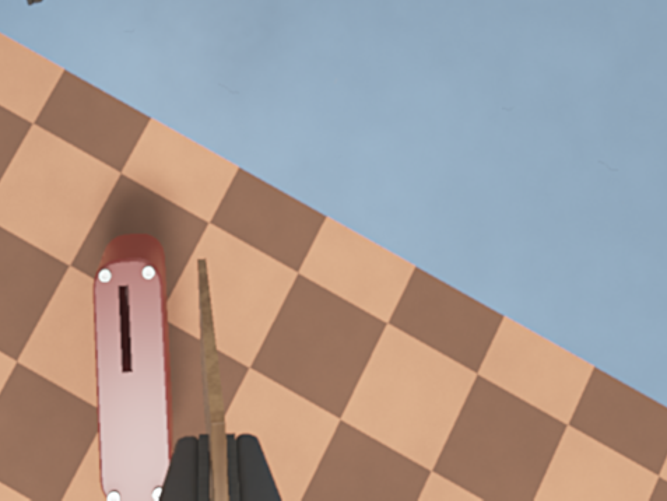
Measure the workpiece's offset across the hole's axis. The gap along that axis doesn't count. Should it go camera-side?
No.
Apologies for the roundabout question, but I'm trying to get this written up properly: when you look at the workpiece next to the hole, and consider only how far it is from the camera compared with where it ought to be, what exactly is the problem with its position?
It's too close to the camera
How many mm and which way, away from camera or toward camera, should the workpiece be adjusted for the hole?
33.9 mm away from the camera.
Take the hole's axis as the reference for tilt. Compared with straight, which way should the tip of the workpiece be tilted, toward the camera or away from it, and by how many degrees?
Away from the camera, 4°
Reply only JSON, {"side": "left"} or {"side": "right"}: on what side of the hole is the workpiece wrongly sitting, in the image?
{"side": "right"}
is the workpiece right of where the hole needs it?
yes
